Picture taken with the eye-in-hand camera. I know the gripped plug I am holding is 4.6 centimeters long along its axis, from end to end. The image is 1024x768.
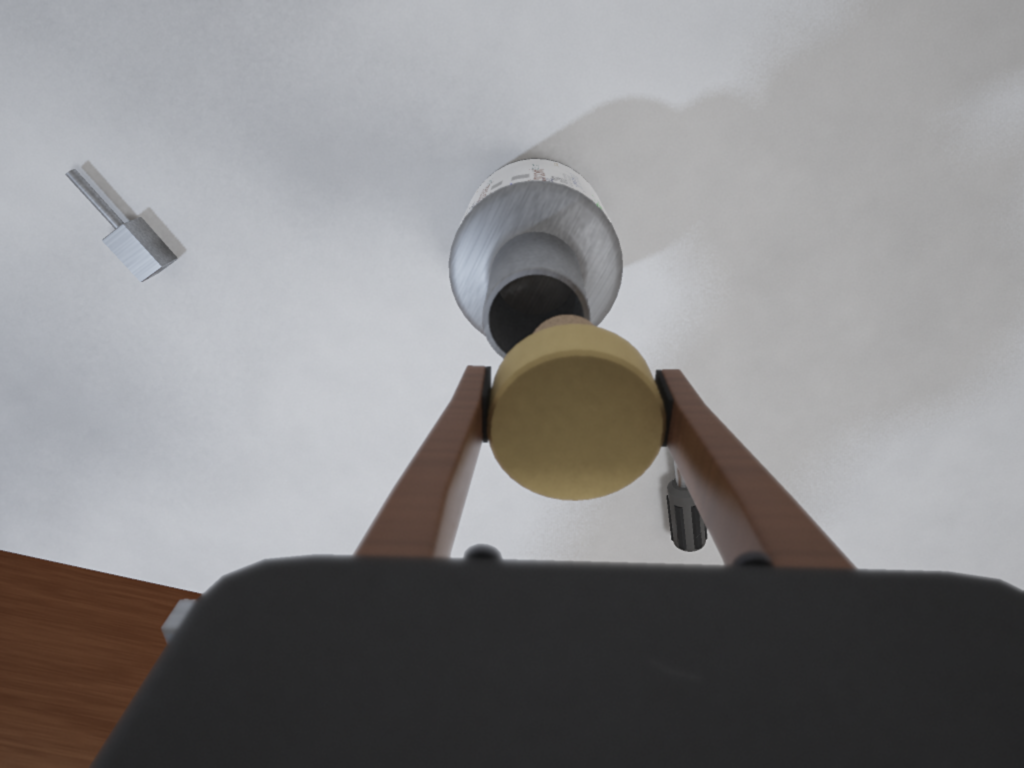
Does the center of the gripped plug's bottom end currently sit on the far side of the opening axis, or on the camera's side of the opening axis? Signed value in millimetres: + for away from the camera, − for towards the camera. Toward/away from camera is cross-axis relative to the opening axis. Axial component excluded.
4.4
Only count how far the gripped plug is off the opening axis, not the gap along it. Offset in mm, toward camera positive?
-4.4 mm
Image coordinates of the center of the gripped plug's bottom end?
[566, 350]
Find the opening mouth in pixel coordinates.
[536, 320]
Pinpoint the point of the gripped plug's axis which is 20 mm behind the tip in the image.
[569, 381]
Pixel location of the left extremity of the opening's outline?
[488, 324]
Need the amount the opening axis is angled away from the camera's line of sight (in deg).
22
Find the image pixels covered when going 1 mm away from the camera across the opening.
2.9
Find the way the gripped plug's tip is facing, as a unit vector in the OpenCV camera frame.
[0.03, -0.47, 0.88]
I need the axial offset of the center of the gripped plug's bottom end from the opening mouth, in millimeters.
14.5
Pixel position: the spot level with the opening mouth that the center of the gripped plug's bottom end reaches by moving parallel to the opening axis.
[563, 331]
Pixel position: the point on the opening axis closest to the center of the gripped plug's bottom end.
[536, 339]
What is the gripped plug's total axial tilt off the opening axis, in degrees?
0
